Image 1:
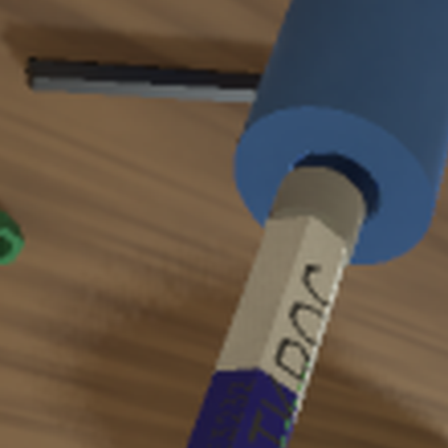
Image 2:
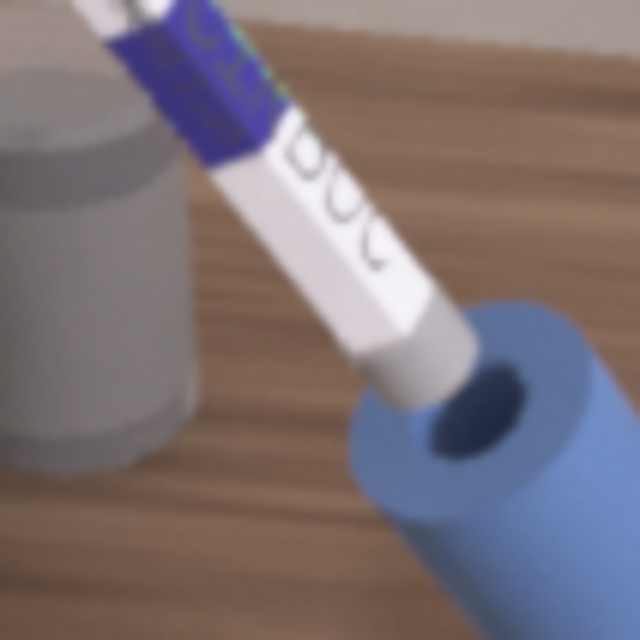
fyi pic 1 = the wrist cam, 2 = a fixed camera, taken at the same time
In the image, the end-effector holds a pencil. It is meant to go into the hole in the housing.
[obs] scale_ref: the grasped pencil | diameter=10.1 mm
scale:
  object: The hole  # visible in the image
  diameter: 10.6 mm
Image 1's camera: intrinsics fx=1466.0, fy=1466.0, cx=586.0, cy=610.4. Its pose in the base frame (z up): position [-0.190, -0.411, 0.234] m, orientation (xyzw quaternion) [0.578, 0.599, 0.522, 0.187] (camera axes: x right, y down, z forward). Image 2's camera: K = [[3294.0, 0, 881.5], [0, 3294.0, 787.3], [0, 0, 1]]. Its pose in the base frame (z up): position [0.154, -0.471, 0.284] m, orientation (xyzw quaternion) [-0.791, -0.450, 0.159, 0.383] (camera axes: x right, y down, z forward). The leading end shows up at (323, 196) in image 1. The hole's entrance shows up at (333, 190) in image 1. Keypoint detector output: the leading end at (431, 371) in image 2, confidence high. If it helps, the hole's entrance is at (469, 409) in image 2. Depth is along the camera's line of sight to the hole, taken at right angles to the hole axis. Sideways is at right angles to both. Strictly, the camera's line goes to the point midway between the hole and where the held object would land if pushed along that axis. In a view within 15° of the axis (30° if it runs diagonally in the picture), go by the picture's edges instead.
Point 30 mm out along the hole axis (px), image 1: (275, 378)
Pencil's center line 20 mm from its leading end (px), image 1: (283, 315)
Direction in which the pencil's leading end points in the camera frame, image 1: [0.12, -0.81, 0.58]
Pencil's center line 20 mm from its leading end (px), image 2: (317, 225)
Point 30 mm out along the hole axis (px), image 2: (309, 194)
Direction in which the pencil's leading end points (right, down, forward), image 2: [0.37, 0.52, 0.77]
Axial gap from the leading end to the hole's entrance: 4.1 mm
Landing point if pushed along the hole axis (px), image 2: (451, 398)
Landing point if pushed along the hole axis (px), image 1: (331, 173)
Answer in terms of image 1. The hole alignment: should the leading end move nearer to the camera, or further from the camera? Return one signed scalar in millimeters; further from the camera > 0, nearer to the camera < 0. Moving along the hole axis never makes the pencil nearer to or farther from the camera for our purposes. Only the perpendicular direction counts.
2.5
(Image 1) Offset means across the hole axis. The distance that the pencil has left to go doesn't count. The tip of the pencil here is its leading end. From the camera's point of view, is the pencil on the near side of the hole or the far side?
The near side.
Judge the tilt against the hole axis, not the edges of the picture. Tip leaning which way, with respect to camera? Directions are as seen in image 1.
Away from the camera.
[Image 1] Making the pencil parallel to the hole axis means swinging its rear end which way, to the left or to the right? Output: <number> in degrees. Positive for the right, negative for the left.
1
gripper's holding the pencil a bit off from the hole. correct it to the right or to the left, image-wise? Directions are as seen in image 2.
to the right
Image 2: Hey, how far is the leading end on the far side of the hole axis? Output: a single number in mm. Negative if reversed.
2.5
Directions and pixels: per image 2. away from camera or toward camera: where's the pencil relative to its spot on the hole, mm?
away from camera, 2.5 mm
